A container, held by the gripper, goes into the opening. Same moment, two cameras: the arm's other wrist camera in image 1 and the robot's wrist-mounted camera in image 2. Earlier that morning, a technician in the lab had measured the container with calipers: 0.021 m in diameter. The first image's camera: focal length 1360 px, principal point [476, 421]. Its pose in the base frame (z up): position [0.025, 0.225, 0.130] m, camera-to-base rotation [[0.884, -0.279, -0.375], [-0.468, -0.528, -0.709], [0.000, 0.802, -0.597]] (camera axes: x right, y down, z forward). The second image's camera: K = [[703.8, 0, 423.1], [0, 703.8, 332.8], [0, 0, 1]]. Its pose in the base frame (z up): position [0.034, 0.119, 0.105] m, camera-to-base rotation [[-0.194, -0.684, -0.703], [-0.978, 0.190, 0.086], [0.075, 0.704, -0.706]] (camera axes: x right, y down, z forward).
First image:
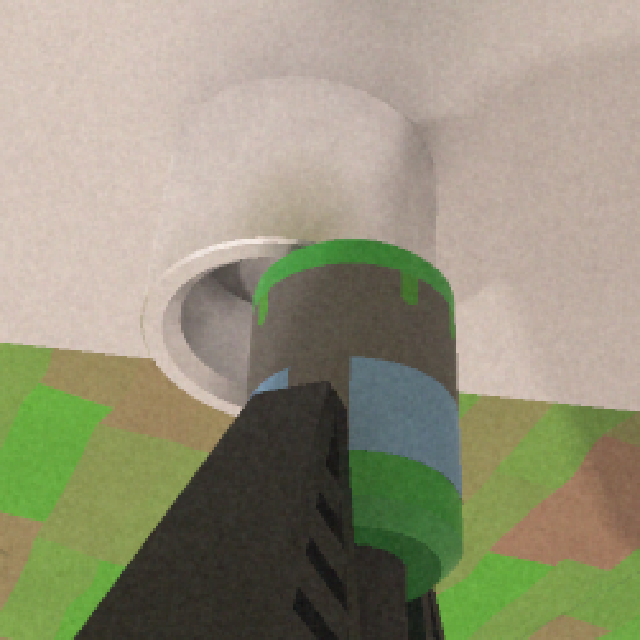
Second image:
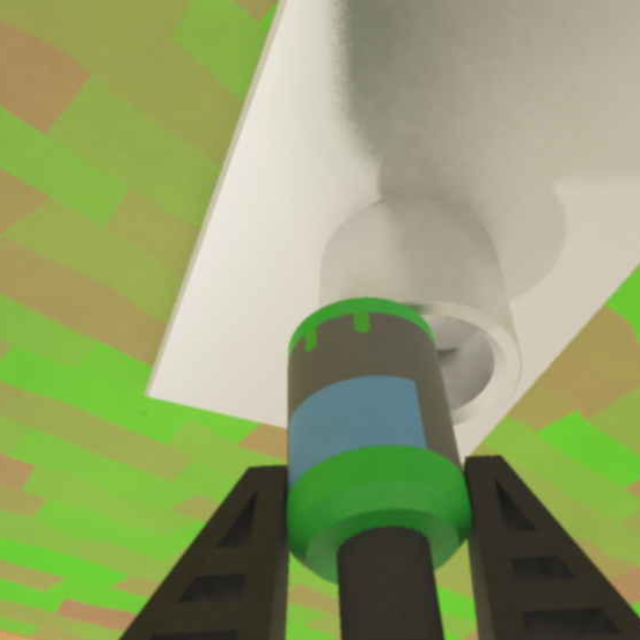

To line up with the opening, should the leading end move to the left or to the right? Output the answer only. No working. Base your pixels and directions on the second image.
right

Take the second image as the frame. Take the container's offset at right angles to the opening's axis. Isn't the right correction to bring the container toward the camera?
No

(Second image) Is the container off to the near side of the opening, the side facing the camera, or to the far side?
near
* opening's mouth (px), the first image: [287, 342]
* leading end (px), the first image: [355, 291]
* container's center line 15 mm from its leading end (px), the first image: [353, 408]
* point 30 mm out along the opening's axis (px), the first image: [263, 570]
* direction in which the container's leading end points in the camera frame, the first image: [-0.04, -0.83, 0.55]
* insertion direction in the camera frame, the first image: [0.00, -0.80, 0.60]
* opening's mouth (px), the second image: [419, 378]
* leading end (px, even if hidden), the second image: [361, 343]
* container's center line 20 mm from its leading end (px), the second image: [373, 455]
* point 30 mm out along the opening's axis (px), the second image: [436, 552]
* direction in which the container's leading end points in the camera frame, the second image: [-0.14, -0.69, 0.71]
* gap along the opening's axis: 2.7 mm
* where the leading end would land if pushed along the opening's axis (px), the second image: [360, 330]
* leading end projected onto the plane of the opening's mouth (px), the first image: [356, 272]

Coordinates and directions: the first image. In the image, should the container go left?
Yes

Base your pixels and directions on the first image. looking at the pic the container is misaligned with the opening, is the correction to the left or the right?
to the left
